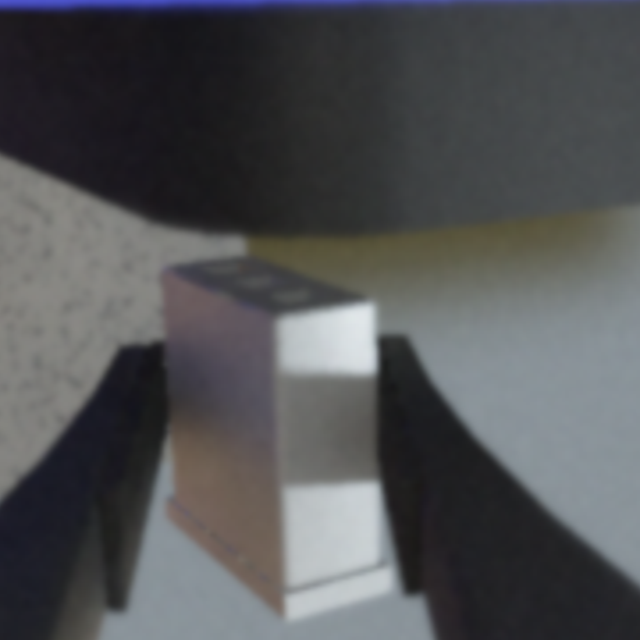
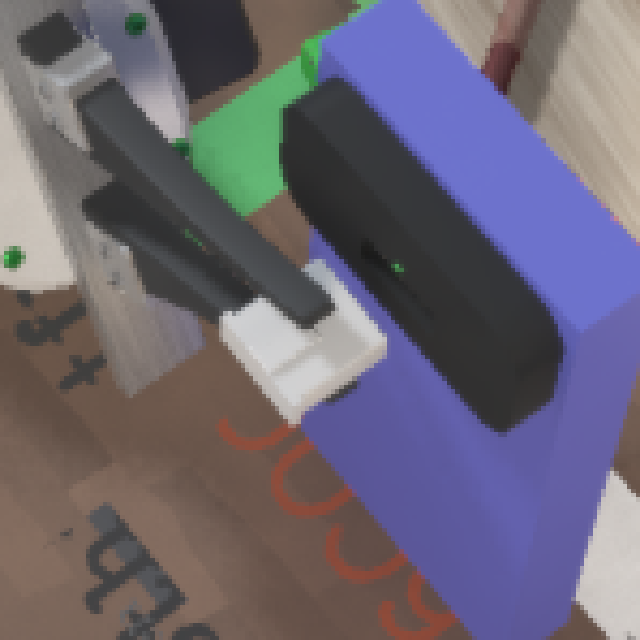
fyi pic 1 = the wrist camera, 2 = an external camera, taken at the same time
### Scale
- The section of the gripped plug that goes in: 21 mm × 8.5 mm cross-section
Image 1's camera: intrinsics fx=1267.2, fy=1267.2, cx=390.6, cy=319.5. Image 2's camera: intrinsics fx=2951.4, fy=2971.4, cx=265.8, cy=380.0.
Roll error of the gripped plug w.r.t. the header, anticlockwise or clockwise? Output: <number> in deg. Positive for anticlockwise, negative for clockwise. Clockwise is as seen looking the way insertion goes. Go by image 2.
-2
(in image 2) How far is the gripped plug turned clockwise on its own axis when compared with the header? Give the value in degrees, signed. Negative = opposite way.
2
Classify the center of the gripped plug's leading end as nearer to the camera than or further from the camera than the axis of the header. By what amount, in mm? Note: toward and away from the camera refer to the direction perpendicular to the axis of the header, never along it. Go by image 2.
nearer, 2.9 mm
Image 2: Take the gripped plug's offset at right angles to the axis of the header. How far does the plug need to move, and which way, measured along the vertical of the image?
1.2 mm toward the bottom
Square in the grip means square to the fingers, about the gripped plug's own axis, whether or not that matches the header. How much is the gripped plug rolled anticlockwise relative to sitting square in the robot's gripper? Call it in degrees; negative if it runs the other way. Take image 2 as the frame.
-27
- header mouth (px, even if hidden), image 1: (215, 147)
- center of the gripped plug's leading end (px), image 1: (261, 281)
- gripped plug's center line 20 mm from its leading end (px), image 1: (270, 523)
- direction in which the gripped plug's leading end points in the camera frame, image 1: [-0.01, -0.97, -0.25]
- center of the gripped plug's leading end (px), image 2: (353, 307)
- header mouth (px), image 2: (396, 285)
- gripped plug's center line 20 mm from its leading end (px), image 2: (267, 364)
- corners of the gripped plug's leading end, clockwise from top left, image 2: (320, 255), (388, 339), (385, 358), (318, 275)
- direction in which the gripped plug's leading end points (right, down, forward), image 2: [0.80, -0.54, 0.26]
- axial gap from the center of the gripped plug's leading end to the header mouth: 10.5 mm
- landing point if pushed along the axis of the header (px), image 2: (397, 277)
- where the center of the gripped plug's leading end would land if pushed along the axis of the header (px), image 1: (255, 144)
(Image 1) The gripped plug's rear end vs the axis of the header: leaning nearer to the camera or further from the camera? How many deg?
nearer, 1°
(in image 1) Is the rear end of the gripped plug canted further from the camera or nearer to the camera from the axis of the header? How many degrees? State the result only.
nearer, 1°
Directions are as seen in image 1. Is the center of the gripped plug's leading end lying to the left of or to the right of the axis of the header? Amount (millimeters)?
right, 3.0 mm
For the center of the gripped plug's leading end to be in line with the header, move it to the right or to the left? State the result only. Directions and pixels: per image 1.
left
